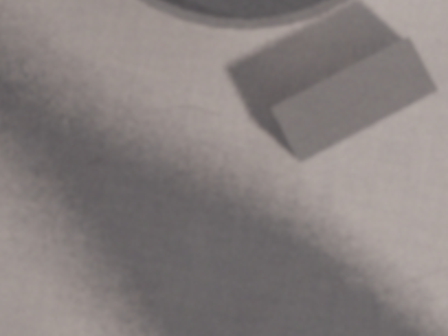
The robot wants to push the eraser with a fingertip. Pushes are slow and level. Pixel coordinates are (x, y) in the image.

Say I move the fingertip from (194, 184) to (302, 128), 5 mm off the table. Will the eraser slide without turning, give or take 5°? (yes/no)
yes
